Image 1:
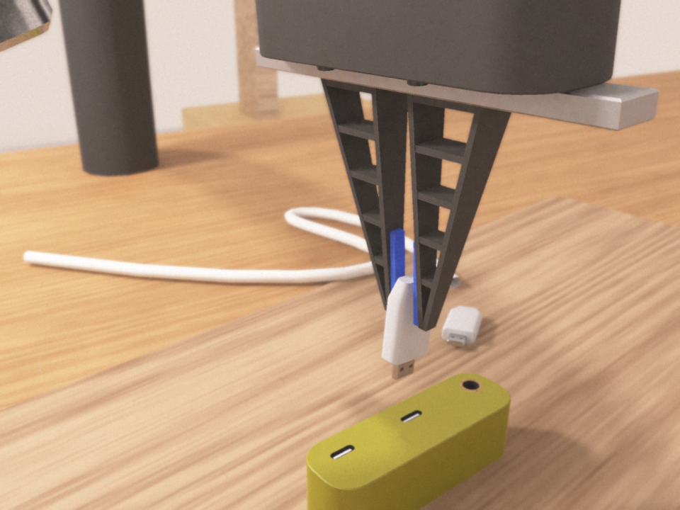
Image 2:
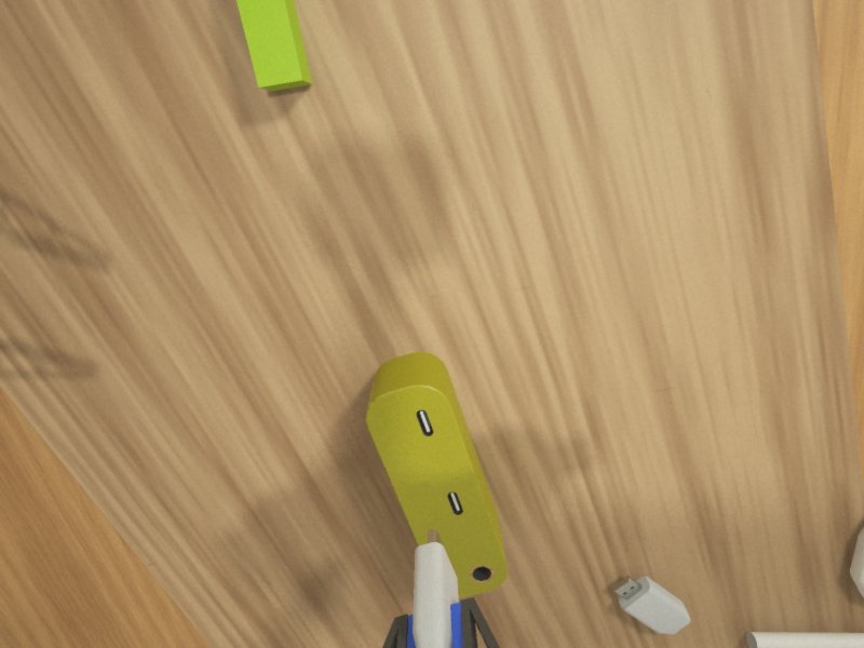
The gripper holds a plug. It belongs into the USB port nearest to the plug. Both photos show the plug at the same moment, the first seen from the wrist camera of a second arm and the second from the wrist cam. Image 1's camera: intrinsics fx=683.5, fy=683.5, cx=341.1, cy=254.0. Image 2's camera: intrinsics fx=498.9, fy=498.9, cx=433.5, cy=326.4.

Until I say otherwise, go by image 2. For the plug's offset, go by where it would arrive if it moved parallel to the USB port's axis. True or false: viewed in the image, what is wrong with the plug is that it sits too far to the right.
False

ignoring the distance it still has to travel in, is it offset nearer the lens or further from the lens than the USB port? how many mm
nearer the lens, 7.3 mm

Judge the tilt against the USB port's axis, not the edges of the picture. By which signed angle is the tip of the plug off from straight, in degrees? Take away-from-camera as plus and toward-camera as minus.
-4°

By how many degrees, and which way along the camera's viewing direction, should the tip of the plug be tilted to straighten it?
4° away from the camera

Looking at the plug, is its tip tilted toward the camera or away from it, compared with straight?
toward
